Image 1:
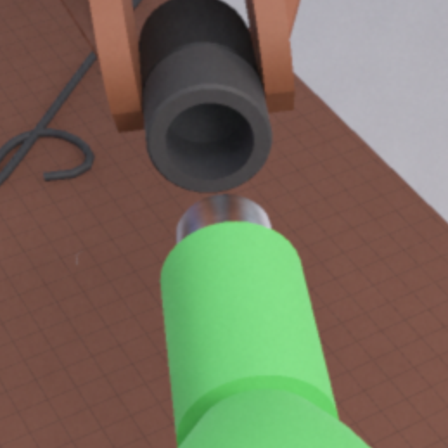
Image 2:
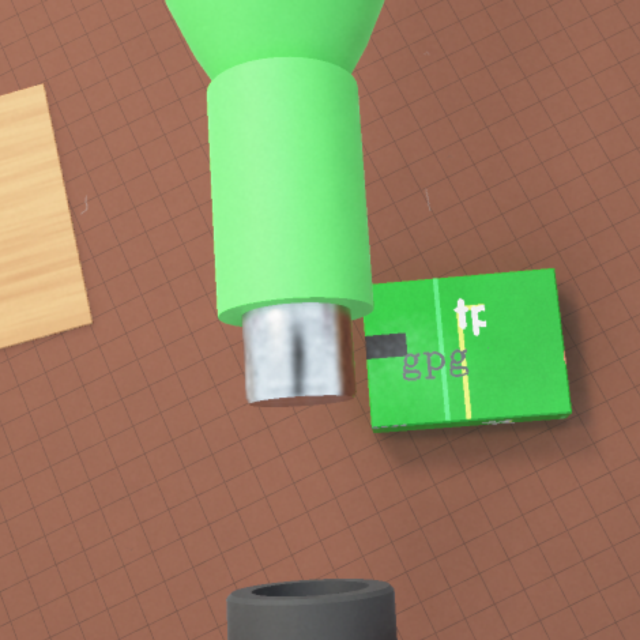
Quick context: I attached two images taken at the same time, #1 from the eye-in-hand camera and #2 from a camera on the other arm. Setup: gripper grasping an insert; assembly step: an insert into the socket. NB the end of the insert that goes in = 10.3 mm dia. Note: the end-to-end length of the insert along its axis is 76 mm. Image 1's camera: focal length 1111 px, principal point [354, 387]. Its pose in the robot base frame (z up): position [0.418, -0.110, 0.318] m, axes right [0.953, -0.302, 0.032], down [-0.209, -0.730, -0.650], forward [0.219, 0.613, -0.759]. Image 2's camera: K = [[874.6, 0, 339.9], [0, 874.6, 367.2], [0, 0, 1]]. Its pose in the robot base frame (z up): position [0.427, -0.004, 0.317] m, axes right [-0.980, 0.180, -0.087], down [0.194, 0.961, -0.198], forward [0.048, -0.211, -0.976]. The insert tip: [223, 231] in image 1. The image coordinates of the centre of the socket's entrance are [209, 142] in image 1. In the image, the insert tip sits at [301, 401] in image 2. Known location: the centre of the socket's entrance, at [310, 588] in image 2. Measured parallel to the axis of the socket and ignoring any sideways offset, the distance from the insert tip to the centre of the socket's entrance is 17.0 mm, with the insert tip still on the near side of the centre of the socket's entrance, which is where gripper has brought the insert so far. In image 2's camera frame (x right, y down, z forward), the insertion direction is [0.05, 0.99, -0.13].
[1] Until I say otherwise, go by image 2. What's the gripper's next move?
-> It's lined up and straight, so push it straight in.
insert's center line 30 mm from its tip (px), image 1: [258, 430]
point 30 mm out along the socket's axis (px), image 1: [234, 305]
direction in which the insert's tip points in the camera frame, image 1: [-0.19, -0.70, 0.69]
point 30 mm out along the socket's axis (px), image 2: [295, 264]
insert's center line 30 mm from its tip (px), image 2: [283, 96]
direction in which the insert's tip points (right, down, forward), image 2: [0.07, 0.99, -0.13]
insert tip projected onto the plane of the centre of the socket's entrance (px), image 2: [310, 587]
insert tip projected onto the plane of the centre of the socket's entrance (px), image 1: [210, 145]
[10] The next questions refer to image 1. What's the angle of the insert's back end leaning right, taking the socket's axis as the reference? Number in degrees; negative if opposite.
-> 1
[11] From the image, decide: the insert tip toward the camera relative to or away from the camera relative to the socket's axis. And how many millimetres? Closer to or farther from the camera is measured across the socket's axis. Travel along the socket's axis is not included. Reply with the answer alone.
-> 0 mm
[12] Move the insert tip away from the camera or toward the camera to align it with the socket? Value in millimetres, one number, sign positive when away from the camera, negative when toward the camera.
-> 0
